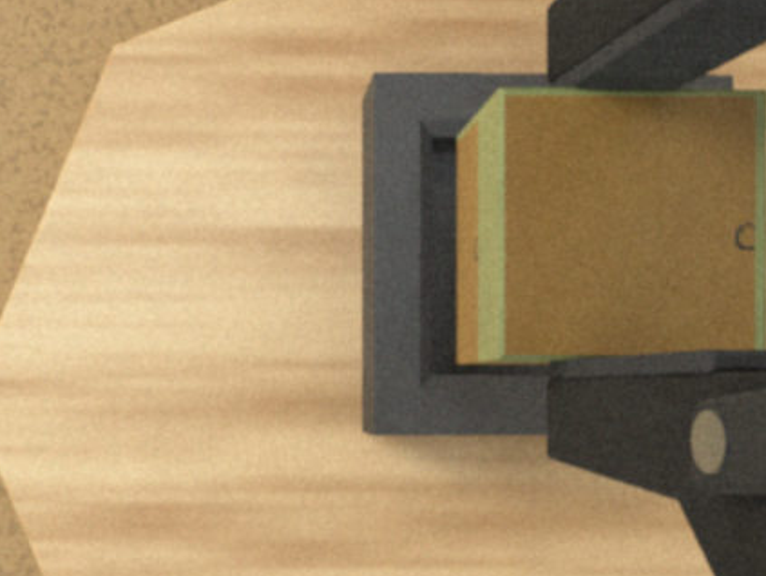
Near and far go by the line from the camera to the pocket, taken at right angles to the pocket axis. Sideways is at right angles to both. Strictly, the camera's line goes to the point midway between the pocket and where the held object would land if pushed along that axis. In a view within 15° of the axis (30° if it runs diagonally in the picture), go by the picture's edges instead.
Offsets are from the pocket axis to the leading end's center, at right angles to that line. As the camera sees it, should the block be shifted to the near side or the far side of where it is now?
the far side
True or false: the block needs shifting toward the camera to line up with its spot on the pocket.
False
